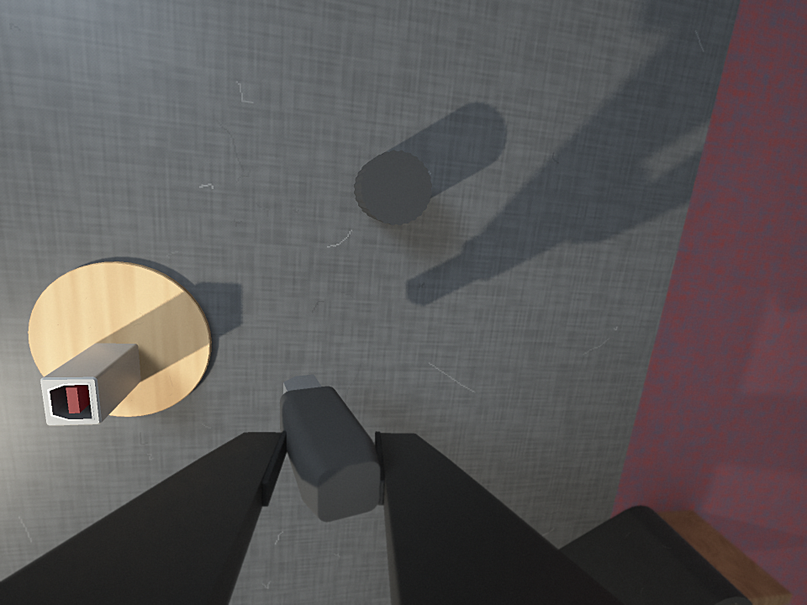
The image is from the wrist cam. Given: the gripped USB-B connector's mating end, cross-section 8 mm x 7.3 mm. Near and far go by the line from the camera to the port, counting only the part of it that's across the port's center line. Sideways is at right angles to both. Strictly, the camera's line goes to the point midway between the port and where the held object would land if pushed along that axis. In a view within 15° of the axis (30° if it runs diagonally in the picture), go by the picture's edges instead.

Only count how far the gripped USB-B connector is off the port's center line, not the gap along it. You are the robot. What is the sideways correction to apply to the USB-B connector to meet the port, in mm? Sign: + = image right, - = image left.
-42.0 mm
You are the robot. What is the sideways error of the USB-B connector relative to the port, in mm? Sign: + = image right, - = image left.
+42.0 mm
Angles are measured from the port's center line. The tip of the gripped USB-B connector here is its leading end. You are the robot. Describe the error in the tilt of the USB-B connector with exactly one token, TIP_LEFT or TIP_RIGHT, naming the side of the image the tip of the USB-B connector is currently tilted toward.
TIP_LEFT
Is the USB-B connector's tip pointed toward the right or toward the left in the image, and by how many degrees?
Toward the left, 8°
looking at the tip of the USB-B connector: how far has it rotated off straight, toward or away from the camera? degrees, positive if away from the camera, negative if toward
+11°
